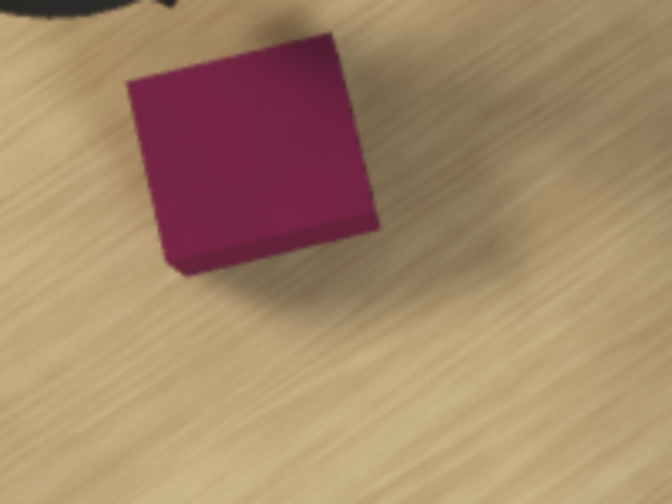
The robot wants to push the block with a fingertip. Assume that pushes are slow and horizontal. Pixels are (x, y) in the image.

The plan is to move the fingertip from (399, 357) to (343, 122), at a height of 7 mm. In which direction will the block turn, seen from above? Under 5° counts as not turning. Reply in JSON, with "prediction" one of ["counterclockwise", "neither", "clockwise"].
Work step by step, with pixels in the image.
In the image, it goes mostly up.
The center of mass is at (257, 157). Projected to the push's height, it's at (261, 164).
The push's line passes right of the center of mass.
Pushing up, right of the center of mass, turns it counterclockwise.
Answer: {"prediction": "counterclockwise"}
